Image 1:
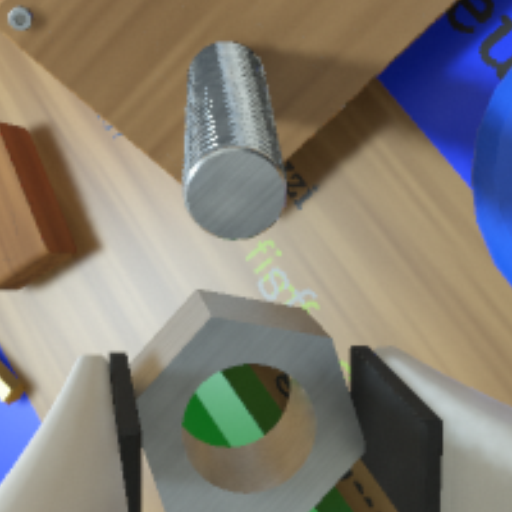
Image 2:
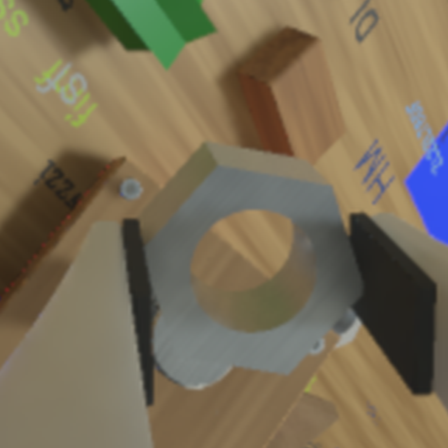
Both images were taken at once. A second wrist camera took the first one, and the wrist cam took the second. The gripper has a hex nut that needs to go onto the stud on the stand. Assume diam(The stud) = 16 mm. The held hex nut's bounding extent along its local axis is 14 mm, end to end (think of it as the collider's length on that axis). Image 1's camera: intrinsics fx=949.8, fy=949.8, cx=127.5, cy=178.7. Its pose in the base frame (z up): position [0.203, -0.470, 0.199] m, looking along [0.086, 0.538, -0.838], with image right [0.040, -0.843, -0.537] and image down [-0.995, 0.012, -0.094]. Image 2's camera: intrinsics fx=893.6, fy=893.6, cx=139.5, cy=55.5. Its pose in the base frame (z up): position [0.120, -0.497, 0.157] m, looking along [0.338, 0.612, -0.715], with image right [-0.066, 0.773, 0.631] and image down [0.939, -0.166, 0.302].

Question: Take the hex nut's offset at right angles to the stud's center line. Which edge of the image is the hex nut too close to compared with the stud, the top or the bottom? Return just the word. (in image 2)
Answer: top

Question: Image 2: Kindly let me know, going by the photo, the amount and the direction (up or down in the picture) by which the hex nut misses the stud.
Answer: Up, 17.7 mm

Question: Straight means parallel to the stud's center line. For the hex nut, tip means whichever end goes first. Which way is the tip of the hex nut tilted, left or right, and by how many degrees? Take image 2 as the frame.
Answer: Right, 6.5 degrees

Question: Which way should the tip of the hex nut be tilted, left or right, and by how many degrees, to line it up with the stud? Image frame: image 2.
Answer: Left, 6.5 degrees

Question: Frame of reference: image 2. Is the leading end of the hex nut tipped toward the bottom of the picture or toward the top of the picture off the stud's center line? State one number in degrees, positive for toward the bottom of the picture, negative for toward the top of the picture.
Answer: -16.7
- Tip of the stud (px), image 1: (235, 195)
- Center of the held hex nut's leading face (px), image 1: (230, 389)
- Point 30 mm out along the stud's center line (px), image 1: (244, 301)
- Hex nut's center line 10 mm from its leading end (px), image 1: (243, 417)
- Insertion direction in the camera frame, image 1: [0.07, -0.41, 0.91]
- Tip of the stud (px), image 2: (196, 339)
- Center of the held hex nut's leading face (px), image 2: (236, 236)
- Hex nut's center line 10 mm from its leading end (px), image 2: (248, 261)
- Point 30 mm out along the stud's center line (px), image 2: (251, 374)
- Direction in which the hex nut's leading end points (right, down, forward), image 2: [-0.06, -0.13, 0.99]
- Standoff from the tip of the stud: 23.7 mm
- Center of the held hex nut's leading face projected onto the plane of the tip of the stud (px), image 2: (196, 230)
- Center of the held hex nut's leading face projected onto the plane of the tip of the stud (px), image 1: (225, 297)
